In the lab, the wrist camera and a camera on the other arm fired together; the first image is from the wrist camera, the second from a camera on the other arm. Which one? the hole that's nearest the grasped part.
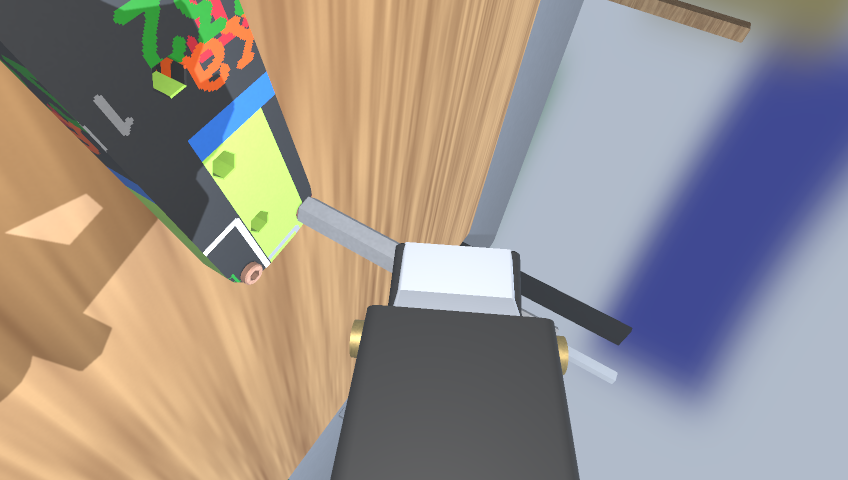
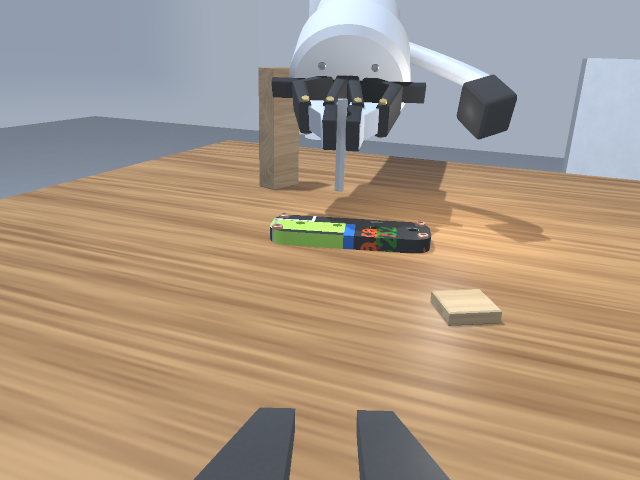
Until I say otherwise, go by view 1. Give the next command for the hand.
It's lined up and straight, so guide it straight in.
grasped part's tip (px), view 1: (305, 208)
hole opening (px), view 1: (224, 165)
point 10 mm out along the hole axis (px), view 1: (259, 184)
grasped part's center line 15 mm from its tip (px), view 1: (365, 241)
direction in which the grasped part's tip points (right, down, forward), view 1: [-0.86, -0.45, 0.25]
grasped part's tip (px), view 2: (339, 190)
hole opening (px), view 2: (337, 225)
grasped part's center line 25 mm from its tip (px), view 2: (340, 149)
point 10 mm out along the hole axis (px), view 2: (338, 209)
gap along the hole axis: 22.3 mm
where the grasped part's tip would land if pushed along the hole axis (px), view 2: (337, 225)
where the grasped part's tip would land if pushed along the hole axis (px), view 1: (225, 164)
